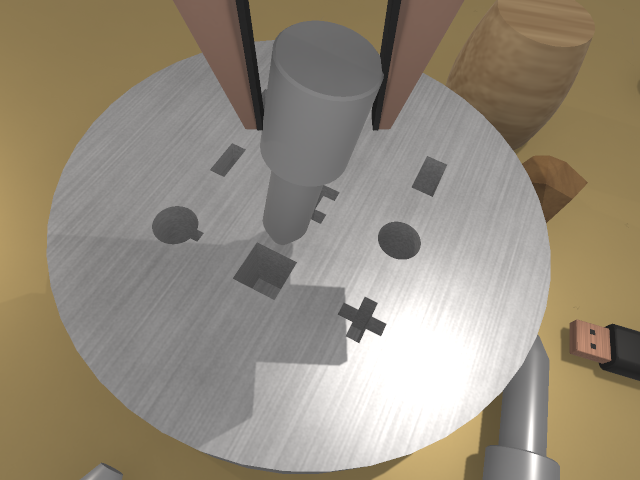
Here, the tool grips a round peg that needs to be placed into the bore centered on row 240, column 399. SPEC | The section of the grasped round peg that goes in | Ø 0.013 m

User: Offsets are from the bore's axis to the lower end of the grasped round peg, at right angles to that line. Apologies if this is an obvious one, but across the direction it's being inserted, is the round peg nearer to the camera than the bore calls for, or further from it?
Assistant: nearer
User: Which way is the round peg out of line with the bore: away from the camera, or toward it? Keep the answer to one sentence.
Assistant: It is out of line toward the camera.
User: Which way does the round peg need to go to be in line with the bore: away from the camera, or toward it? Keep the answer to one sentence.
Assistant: It needs to go away from the camera.
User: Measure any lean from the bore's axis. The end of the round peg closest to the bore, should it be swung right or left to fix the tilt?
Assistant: It should be swung right.
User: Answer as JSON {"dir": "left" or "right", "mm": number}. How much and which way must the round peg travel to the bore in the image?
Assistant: {"dir": "right", "mm": 35}
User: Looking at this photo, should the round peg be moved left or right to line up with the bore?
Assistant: It should be moved right.
